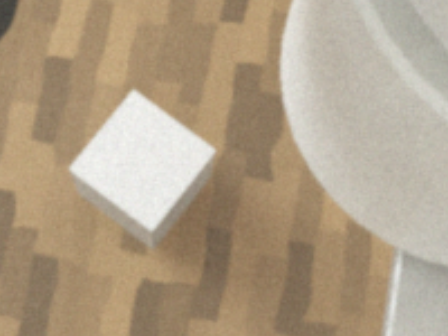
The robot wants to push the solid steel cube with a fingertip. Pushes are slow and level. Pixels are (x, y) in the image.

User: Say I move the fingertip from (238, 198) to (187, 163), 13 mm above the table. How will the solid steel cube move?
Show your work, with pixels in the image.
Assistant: In the image, it goes mostly left.
The center of mass is at (143, 173). Projected to the push's height, it's at (144, 177).
The push's line passes above the center of mass.
Pushing left, above the center of mass, turns it counterclockwise.
Answer: It slides, and turns counterclockwise by about 25° (seen from above).
